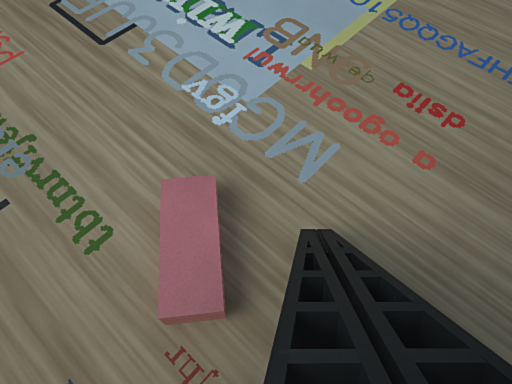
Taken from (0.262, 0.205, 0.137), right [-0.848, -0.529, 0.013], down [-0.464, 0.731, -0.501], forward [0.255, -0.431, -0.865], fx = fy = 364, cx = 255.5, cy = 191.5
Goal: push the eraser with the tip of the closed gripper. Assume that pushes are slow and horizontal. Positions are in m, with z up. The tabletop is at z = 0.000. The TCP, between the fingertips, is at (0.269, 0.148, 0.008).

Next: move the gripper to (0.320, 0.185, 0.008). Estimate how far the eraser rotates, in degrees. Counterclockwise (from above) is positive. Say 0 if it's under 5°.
-52
